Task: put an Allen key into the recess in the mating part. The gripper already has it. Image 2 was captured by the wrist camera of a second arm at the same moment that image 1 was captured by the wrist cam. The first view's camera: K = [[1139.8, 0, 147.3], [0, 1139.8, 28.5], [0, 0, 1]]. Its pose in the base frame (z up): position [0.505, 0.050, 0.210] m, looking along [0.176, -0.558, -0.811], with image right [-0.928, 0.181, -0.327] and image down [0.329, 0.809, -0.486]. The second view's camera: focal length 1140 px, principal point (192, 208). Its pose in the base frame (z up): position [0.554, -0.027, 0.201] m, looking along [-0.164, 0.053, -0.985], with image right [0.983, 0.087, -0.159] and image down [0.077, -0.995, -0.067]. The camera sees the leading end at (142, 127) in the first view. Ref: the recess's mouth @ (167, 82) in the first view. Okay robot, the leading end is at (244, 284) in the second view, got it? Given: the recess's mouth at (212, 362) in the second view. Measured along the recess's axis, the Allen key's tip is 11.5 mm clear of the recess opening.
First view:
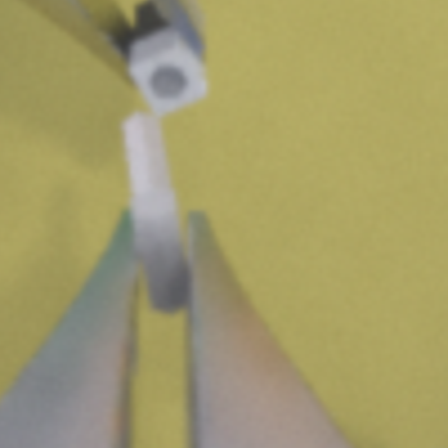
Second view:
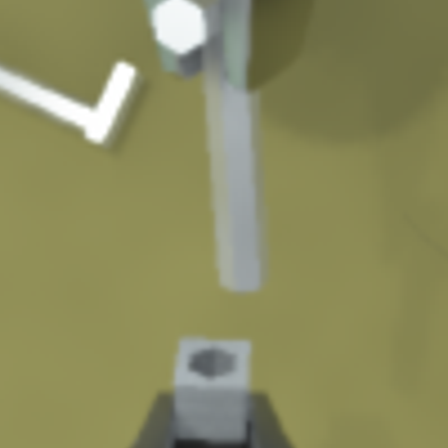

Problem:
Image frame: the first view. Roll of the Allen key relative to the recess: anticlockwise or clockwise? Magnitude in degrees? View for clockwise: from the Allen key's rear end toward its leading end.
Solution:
Can't tell exactly from this view: probably between 31° clockwise and 1° clockwise. I'd look again from closer, or from another side.
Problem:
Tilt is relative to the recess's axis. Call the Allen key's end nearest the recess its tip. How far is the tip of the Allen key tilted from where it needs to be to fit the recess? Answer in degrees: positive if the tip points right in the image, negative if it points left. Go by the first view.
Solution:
-7°
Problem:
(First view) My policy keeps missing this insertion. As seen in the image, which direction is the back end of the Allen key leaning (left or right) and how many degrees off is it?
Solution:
Right, 7 degrees
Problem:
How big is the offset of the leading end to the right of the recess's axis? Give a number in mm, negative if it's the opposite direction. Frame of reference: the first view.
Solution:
-4
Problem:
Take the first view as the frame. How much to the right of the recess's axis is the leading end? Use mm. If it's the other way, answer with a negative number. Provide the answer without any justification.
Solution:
-4
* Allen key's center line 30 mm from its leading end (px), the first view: (165, 266)
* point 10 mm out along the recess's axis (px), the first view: (167, 115)
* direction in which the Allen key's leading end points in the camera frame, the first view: [-0.09, -0.47, 0.87]
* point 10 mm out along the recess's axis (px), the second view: (212, 291)
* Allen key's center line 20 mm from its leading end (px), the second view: (233, 113)
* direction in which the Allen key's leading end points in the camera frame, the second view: [0.08, 0.92, 0.38]
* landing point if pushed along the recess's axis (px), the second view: (243, 367)
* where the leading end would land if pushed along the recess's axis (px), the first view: (143, 88)
